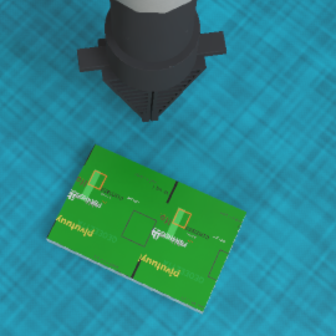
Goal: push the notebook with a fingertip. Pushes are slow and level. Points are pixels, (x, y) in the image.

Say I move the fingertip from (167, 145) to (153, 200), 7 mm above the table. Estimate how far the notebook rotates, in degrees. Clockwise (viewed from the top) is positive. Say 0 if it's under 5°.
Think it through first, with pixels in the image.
In the image, it goes mostly down.
The center of mass is at (146, 226).
The push's line passes through the center of mass.
Pushing down, through the center of mass, slides it with almost no turn.
Answer: 0
